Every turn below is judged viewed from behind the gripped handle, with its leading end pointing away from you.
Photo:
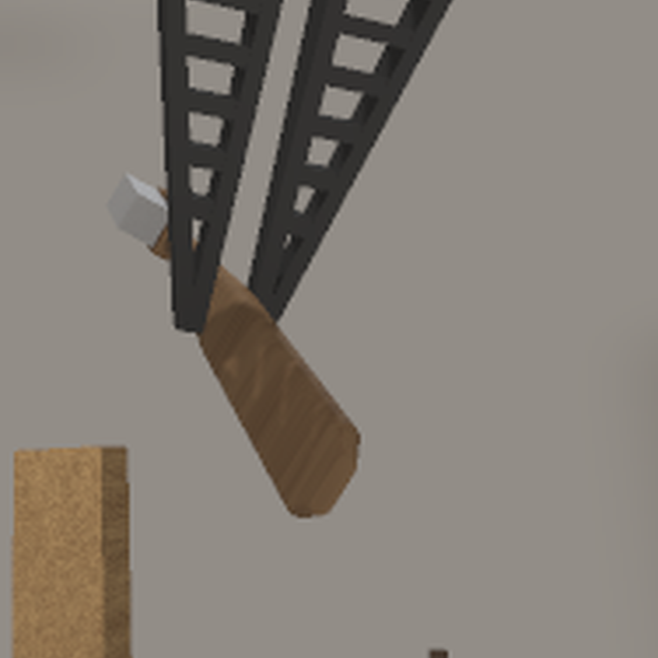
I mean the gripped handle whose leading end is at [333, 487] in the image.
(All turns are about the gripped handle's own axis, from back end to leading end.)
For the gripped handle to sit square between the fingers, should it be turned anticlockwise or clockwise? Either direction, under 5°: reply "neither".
clockwise
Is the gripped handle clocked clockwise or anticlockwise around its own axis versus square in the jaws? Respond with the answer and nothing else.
anticlockwise
